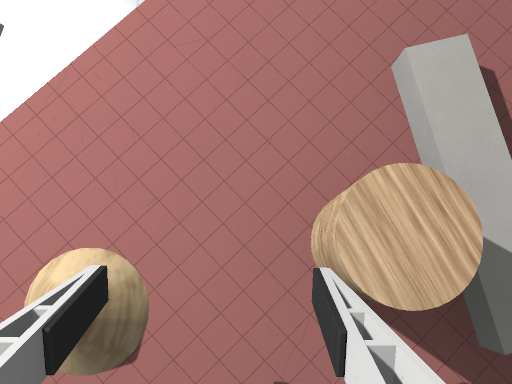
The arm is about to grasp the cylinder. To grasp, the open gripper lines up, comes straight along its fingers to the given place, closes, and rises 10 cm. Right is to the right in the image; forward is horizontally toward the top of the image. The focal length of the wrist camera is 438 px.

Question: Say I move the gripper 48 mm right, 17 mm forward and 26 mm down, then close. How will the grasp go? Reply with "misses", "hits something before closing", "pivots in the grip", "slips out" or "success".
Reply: hits something before closing

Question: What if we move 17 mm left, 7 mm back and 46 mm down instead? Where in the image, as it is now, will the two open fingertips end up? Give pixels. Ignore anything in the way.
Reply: [100, 295] and [251, 296]

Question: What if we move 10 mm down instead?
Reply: [118, 281] and [307, 283]

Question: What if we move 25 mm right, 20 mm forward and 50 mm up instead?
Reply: [168, 183] and [488, 188]

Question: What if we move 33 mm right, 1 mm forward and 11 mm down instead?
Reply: [226, 278] and [412, 279]

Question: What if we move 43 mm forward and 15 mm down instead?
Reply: [129, 150] and [303, 152]
